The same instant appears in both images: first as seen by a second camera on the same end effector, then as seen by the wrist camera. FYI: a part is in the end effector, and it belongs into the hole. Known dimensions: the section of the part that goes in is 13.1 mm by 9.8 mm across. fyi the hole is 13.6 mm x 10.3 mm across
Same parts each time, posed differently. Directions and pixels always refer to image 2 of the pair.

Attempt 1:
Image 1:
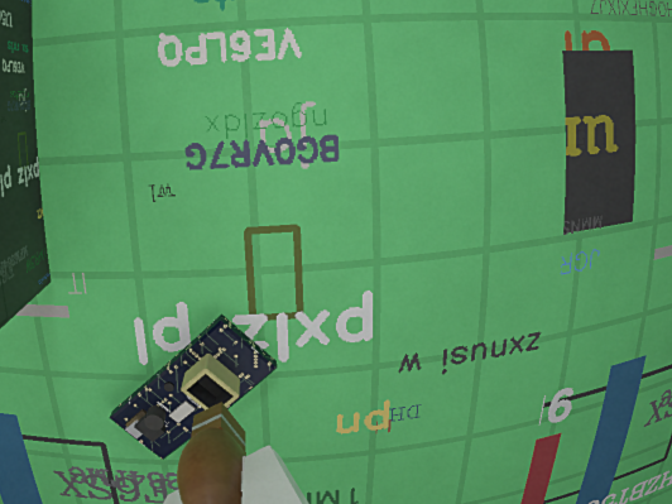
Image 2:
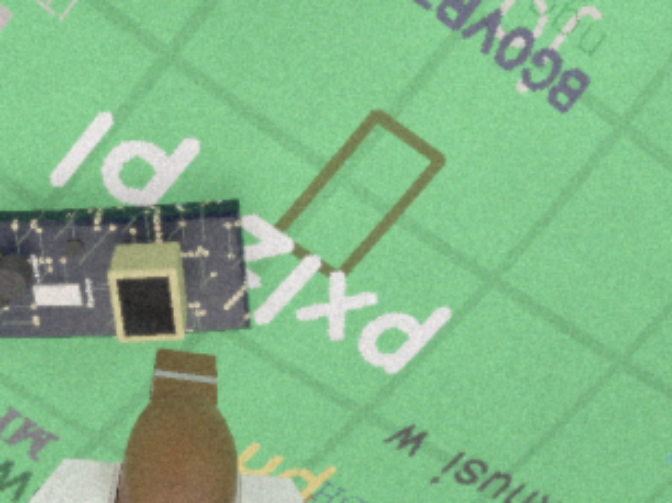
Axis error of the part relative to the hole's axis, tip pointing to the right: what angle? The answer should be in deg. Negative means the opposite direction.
-2
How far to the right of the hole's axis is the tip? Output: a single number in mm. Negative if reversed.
8.0
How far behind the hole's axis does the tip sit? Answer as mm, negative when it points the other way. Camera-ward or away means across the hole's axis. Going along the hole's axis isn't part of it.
-2.6
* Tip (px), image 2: (181, 380)
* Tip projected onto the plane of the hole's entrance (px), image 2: (189, 301)

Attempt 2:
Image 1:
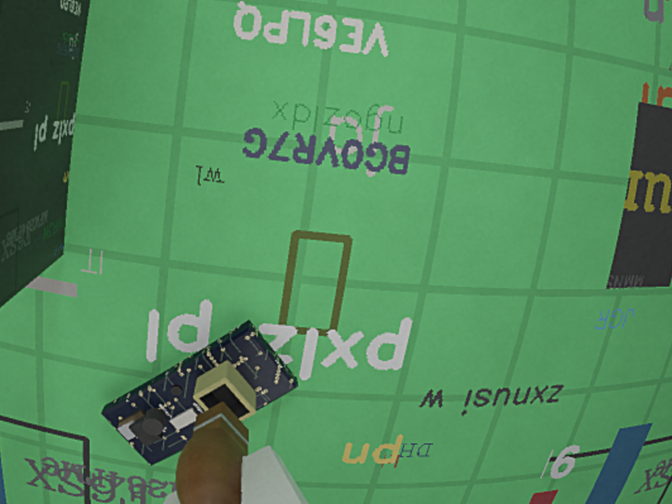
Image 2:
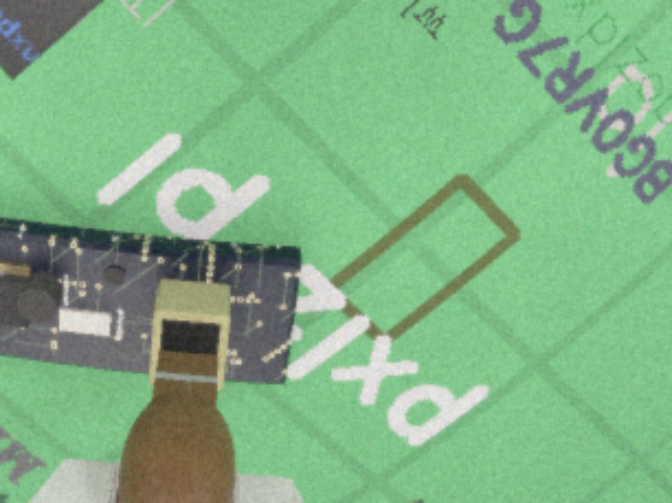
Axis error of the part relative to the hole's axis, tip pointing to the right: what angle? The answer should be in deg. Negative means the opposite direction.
0
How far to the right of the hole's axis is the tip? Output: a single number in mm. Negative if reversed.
0.0
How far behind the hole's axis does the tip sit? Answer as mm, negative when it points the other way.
0.0
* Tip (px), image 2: (185, 382)
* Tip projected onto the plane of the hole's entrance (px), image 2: (188, 352)

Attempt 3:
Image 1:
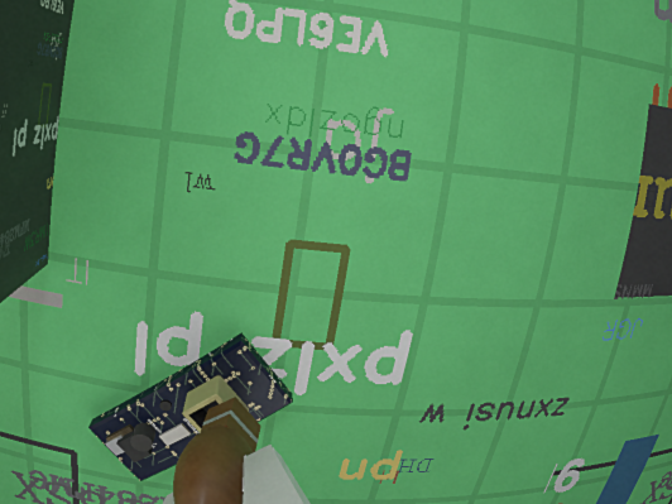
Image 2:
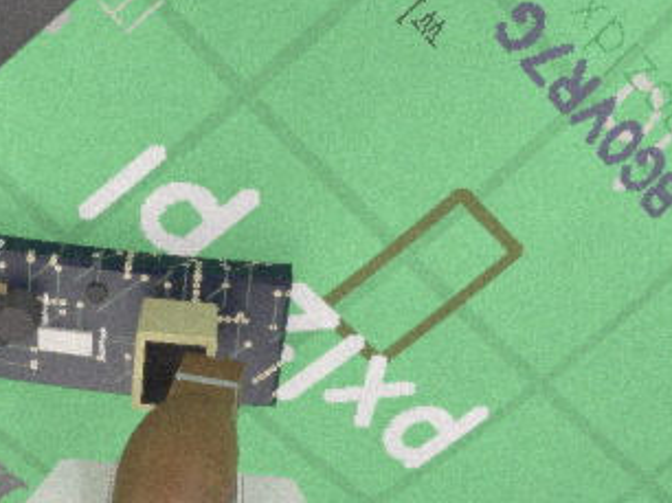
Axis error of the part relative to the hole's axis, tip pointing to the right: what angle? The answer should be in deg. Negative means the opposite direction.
9
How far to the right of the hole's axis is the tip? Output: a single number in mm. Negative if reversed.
6.7
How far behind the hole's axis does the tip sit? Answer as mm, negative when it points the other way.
1.1
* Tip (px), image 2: (212, 386)
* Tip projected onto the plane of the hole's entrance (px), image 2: (212, 383)
